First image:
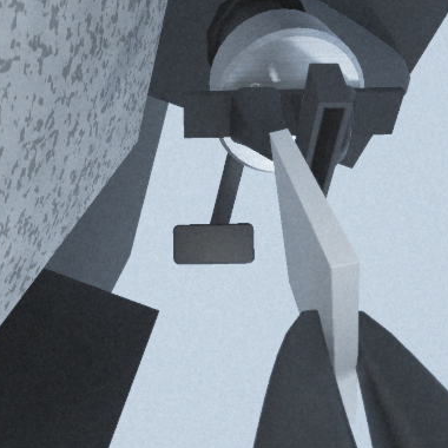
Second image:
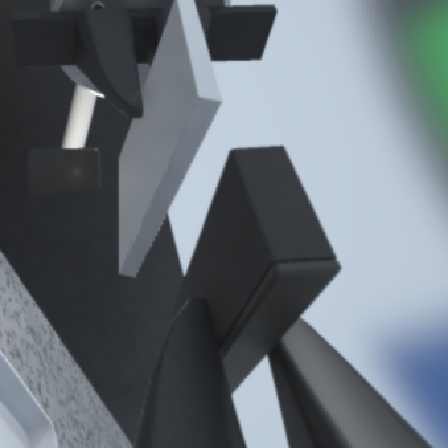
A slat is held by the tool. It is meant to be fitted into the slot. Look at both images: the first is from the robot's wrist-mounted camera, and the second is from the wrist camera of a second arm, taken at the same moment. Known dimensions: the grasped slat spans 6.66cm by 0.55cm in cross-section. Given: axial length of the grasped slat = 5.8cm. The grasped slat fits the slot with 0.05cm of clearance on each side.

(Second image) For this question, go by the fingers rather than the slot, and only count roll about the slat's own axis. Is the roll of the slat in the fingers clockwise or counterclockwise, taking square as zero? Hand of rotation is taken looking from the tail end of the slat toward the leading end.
Counterclockwise
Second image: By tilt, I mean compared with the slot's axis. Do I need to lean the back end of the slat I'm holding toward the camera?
Yes.
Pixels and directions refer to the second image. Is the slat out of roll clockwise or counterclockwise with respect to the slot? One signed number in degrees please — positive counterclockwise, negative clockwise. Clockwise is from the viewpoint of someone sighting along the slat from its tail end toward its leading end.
+12
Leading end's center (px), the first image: (288,216)
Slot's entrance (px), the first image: (314,189)
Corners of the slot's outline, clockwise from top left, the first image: (324,108), (345,108), (306,249), (291,248)
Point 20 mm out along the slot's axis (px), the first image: (321,229)
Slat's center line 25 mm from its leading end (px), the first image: (308,265)
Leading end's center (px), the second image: (161,203)
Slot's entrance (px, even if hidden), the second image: (215,247)
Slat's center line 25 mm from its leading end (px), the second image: (156,146)
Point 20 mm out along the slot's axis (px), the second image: (197,185)
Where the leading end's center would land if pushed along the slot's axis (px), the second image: (172,251)
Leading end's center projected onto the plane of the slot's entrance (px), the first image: (285,187)
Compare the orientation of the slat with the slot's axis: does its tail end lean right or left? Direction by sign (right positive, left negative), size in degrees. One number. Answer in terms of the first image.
+10
